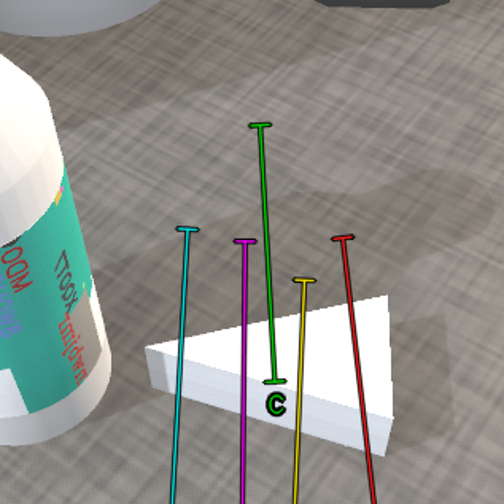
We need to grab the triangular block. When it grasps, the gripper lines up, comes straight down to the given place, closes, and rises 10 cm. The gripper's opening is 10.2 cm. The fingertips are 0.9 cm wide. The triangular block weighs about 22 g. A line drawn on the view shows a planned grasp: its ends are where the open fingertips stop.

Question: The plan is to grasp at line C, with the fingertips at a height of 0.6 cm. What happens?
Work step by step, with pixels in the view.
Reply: Open fingertips: (260, 125) and (274, 381)
Way in: a finger hits the triangular block at (290, 360).
Answer: A finger hits the triangular block on the way in.
